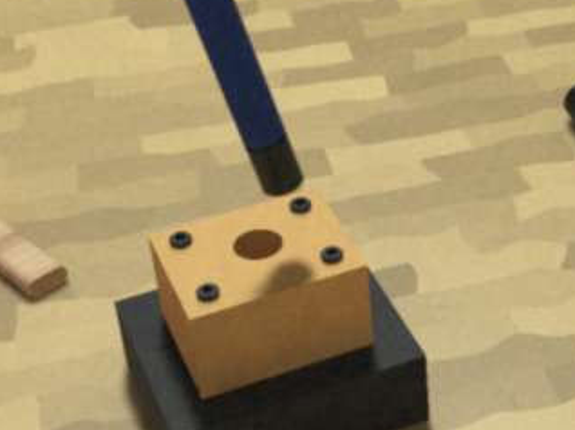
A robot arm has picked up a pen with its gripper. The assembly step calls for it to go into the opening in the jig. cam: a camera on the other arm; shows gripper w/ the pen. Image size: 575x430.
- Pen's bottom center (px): x=284, y=187
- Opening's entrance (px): x=258, y=244
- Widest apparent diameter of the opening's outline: 51 px
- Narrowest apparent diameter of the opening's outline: 30 px
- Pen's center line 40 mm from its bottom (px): x=215, y=16
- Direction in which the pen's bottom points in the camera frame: [0.25, 0.82, 0.52]
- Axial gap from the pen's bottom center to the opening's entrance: 16 mm
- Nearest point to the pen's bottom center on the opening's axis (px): x=250, y=183
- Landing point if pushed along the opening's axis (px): x=291, y=248
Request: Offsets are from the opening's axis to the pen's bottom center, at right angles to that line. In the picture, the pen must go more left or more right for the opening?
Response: More left
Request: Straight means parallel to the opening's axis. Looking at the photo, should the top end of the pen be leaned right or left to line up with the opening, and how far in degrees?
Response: Right, 13°
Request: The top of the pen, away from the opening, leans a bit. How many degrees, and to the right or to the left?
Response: 13° to the left
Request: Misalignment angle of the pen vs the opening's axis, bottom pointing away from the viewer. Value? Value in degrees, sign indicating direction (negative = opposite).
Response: -5
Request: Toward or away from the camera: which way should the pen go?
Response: Away from the camera
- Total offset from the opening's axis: 7 mm
